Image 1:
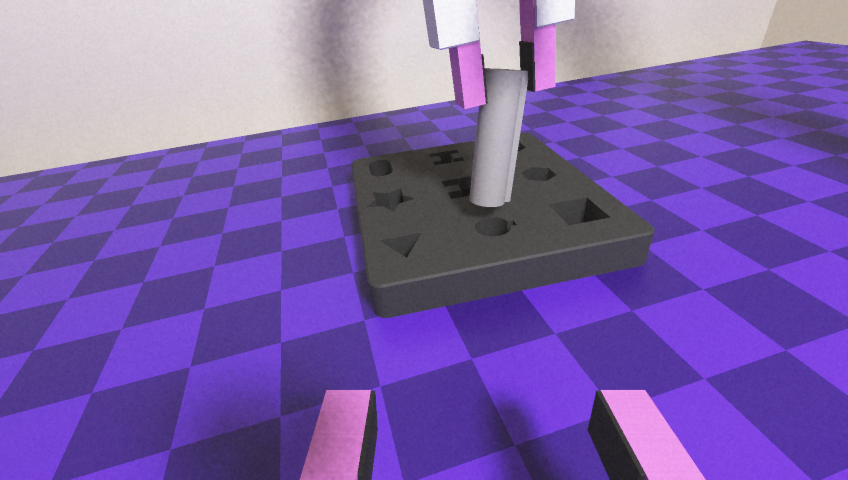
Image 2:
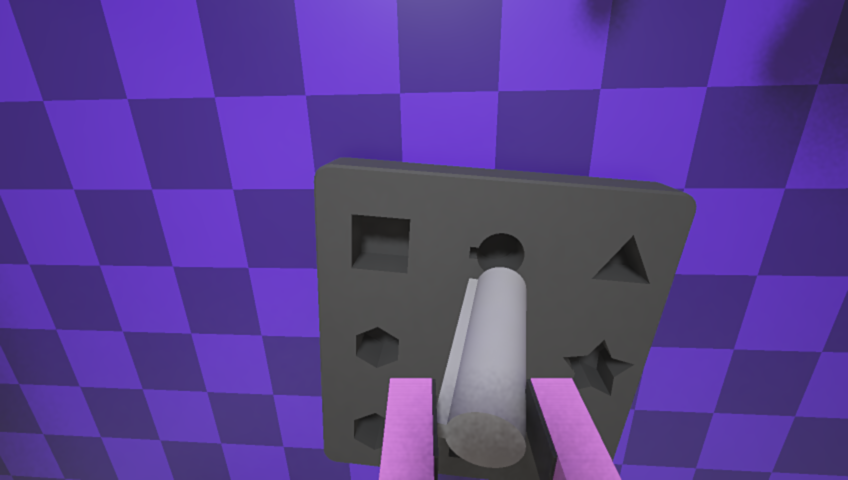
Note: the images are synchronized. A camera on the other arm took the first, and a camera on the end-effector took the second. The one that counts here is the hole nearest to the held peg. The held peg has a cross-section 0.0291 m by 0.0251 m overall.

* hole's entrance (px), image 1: [492, 226]
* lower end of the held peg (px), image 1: [486, 200]
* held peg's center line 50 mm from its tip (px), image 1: [495, 129]
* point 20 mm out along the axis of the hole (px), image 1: [493, 201]
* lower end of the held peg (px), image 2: [500, 288]
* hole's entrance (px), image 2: [500, 255]
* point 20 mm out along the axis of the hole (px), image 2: [505, 270]
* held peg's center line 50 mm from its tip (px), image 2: [493, 357]
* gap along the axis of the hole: 14 mm
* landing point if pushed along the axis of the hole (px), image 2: [497, 276]
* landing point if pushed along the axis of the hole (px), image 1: [486, 217]

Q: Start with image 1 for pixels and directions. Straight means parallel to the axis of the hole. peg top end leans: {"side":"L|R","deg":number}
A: {"side":"R","deg":6.4}

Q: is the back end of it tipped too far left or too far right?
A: right

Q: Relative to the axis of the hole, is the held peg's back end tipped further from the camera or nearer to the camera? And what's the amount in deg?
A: further, 9.4°

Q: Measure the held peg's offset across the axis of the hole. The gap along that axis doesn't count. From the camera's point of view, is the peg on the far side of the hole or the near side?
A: The far side

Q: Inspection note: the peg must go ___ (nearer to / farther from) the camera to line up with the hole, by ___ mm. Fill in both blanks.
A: Nearer to, 12 mm

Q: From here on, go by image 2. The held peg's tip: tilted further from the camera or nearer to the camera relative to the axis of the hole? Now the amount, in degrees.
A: nearer, 2.9°

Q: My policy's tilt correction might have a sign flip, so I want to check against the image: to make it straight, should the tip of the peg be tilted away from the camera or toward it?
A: The tip should be tilted away from the camera.
